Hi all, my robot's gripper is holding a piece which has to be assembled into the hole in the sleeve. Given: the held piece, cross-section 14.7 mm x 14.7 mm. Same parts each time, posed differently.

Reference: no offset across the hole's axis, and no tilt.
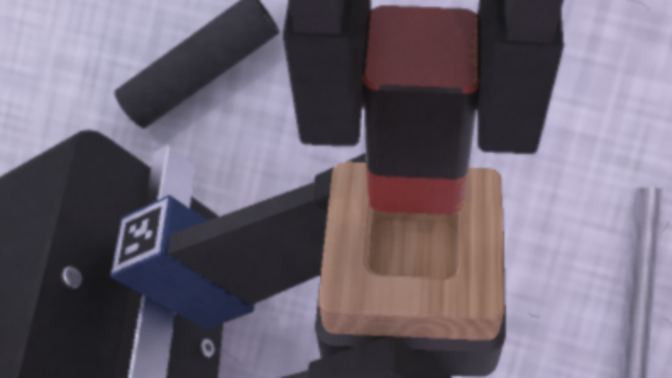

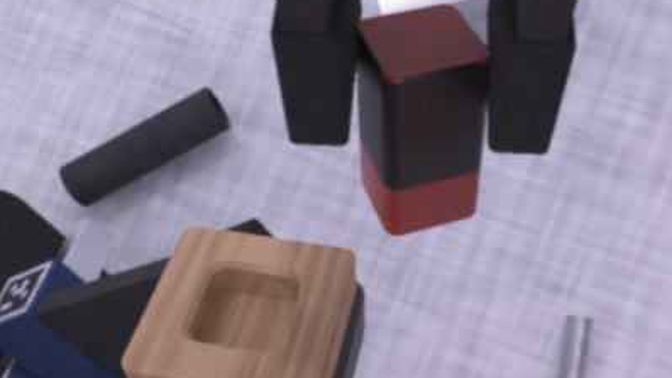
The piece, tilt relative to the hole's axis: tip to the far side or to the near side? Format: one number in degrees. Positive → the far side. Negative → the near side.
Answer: -1
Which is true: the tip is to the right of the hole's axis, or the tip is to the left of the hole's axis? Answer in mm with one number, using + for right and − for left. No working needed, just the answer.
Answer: +28.1
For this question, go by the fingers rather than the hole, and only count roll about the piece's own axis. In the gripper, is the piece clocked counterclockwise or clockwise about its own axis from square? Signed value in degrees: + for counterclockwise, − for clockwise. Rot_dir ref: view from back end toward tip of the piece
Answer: +22
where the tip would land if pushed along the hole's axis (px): (412, 273)

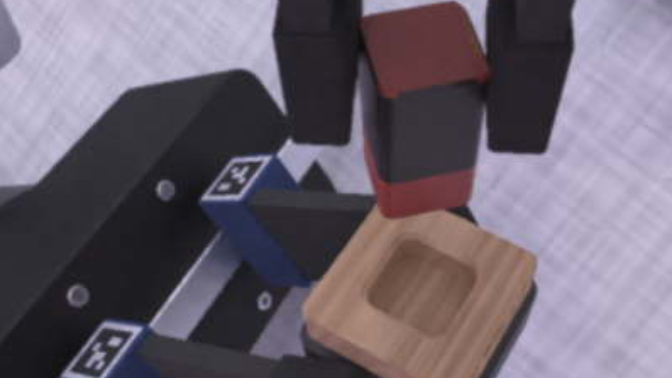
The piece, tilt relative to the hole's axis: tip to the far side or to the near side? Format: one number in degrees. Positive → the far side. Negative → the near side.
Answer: 0
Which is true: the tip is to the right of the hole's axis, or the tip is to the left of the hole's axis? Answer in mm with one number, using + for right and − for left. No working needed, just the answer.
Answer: -1.9
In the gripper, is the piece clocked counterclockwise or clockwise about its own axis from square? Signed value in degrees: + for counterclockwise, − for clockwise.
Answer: +17
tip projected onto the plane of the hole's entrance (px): (414, 243)

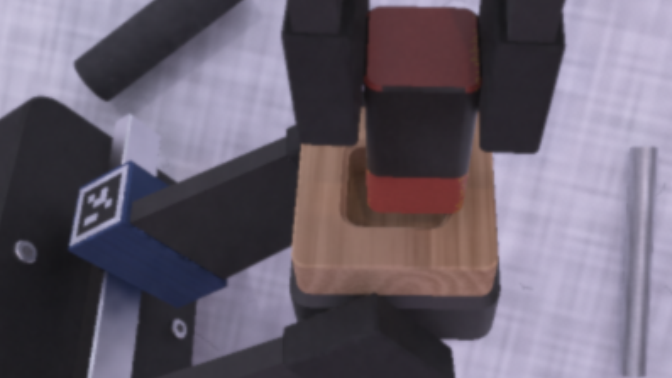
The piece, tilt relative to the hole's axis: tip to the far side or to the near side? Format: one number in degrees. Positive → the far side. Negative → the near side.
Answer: 0
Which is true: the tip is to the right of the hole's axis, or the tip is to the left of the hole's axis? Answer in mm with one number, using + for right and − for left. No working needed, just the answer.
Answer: +3.0
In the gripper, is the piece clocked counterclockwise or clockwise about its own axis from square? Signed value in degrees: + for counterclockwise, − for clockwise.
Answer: +2
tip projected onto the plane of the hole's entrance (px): (415, 183)
